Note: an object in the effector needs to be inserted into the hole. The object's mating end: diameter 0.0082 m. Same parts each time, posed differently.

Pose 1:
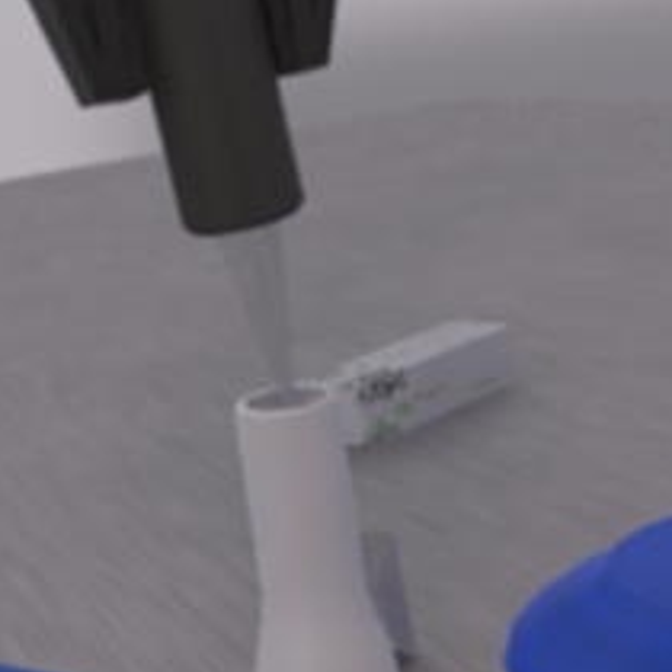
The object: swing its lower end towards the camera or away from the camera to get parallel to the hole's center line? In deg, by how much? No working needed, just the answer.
Towards, 2°
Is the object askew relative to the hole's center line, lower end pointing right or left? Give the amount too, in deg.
Right, 5°
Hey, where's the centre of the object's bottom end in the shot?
(289, 405)
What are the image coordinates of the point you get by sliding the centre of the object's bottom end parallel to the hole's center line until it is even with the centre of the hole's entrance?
(290, 406)
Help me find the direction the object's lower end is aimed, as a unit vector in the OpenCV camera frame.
[0.22, 0.95, 0.21]

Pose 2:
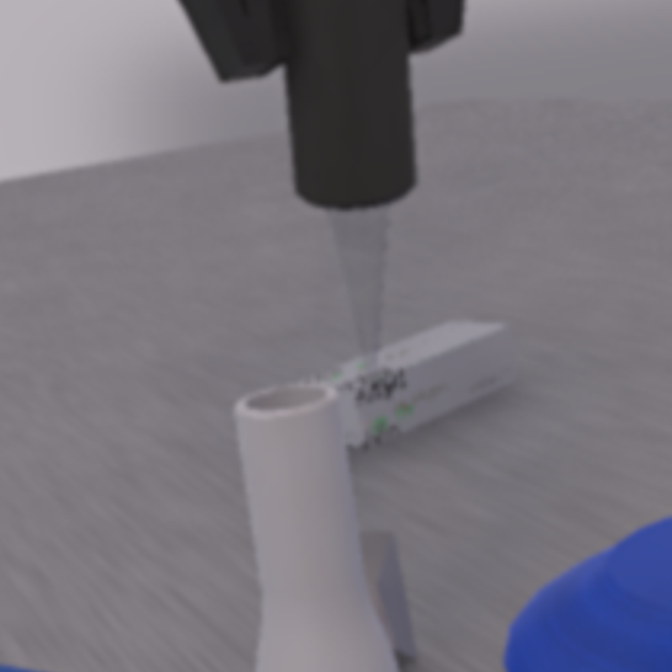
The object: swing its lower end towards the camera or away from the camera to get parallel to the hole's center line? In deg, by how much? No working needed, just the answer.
Towards, 10°
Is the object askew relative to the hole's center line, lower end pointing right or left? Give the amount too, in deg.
Left, 3°
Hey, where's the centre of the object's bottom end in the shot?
(370, 368)
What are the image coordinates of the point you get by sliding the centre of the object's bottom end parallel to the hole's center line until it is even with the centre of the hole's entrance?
(371, 378)
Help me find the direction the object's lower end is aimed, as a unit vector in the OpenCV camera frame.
[0.09, 0.93, 0.35]

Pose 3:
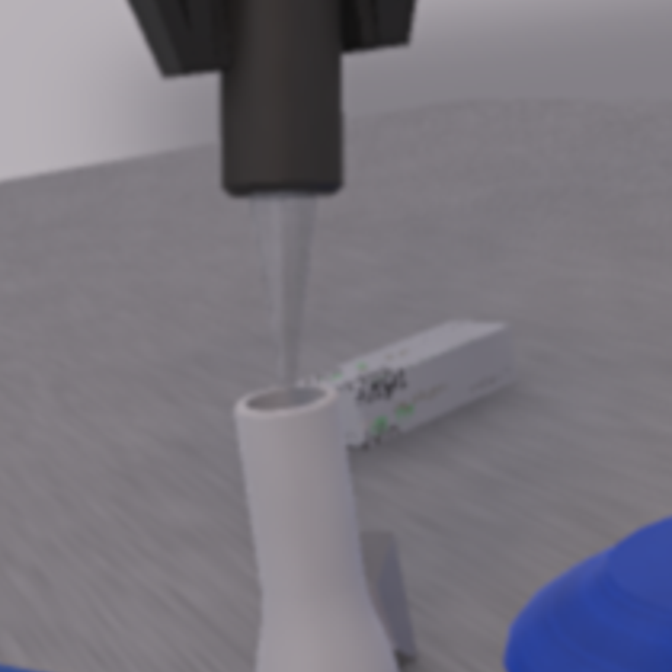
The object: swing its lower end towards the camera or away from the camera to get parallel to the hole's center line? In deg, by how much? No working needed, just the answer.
Away, 11°
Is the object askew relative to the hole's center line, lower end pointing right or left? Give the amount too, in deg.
Left, 7°
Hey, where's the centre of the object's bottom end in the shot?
(287, 387)
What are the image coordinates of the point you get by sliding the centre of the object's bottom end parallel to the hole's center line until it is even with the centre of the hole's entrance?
(290, 408)
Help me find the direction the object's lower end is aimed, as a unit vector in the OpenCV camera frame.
[0.02, 1.00, -0.02]

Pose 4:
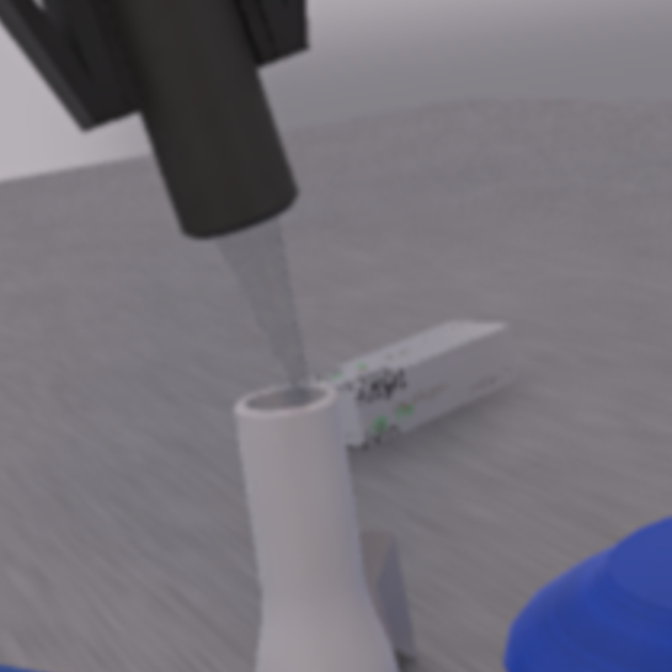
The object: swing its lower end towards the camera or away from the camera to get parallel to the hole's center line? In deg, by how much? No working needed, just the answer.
Towards, 3°
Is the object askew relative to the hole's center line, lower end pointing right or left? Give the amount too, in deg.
Right, 11°
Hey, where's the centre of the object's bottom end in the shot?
(303, 395)
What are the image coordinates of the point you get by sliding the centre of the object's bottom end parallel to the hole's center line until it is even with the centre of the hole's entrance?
(304, 397)
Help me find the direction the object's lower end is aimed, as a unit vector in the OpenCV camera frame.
[0.32, 0.92, 0.22]

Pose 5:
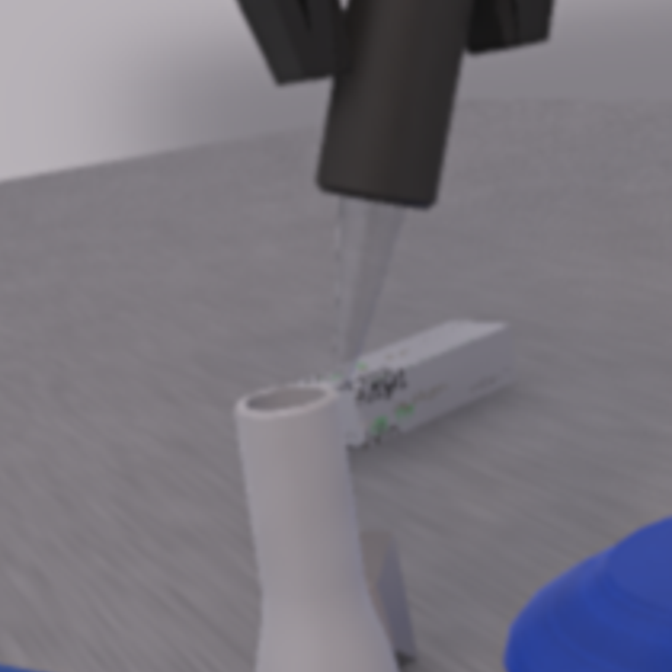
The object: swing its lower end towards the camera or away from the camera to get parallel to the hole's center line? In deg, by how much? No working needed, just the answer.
Away, 6°
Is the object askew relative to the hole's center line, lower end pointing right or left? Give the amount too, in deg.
Left, 18°
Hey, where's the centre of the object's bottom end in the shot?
(340, 389)
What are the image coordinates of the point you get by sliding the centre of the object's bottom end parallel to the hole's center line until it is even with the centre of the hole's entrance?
(341, 398)
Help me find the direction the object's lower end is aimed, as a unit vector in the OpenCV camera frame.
[-0.17, 0.98, 0.08]

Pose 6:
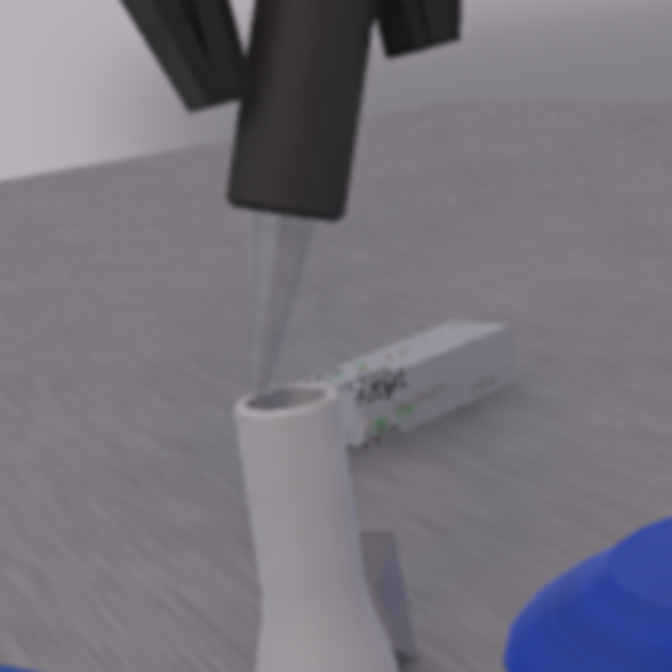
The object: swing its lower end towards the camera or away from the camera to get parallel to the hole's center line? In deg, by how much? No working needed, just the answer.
Away, 7°
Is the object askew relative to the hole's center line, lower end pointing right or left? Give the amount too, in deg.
Left, 17°
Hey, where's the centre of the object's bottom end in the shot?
(257, 401)
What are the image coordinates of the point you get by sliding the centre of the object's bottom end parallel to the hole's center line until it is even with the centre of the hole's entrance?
(257, 404)
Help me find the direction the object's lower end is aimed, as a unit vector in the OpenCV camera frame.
[-0.14, 0.99, 0.05]

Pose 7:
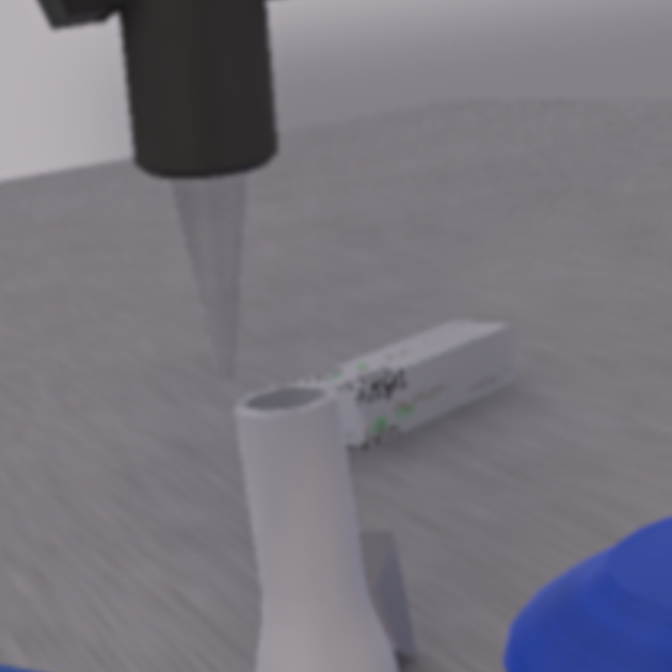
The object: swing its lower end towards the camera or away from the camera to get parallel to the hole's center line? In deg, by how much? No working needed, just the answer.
Towards, 6°
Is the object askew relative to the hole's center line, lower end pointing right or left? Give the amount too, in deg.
Left, 3°
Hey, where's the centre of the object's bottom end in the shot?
(226, 377)
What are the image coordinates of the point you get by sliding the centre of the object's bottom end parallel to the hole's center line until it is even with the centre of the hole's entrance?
(239, 463)
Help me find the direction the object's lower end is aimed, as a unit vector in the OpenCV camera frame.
[0.07, 0.96, 0.28]
